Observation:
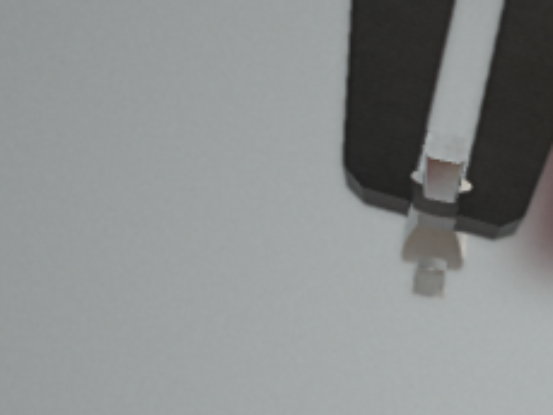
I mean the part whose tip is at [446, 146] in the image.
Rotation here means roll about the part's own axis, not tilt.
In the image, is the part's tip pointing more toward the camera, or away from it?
Toward

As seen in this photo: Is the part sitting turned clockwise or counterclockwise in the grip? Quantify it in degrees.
Counterclockwise, 5°
